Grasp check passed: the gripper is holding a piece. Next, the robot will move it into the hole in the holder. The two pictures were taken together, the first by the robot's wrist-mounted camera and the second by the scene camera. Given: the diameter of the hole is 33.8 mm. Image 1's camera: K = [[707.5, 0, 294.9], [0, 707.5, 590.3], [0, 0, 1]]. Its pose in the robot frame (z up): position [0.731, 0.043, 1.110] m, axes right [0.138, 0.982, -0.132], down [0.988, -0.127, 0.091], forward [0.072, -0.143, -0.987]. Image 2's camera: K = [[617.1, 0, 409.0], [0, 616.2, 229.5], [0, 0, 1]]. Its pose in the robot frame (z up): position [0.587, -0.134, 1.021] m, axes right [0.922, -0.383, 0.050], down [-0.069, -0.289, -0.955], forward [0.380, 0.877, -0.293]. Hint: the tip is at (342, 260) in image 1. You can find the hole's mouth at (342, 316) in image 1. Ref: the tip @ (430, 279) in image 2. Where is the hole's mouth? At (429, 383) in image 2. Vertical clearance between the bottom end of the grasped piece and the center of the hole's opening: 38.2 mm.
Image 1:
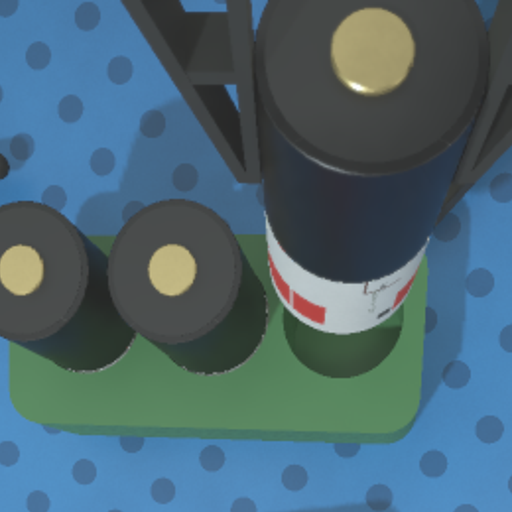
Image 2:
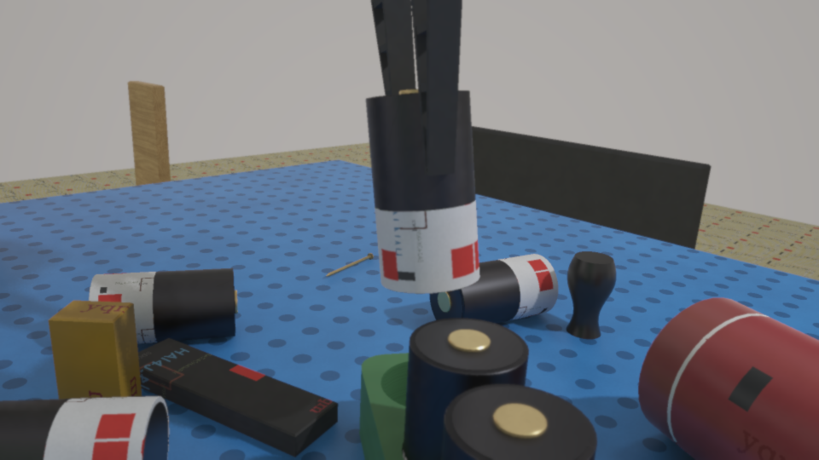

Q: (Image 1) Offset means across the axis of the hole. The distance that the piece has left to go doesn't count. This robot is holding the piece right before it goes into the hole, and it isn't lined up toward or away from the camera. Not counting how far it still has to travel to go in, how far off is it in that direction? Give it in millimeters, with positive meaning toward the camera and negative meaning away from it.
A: -1 mm
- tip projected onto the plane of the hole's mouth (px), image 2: (423, 380)
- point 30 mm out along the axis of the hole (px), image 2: (434, 304)
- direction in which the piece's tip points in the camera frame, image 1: [0.00, 0.00, 1.00]
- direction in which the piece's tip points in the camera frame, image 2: [0.07, 0.98, 0.19]
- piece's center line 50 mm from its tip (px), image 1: (364, 109)
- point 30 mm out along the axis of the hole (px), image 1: (334, 279)

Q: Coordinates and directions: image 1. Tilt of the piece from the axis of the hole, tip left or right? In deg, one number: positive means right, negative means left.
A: -8

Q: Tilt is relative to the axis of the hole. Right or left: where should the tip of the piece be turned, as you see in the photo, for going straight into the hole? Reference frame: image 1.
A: right
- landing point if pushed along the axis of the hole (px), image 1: (351, 311)

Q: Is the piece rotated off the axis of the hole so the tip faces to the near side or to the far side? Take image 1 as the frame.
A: near side

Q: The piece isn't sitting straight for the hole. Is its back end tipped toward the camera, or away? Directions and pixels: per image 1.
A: Away

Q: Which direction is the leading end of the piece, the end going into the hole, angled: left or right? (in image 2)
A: right
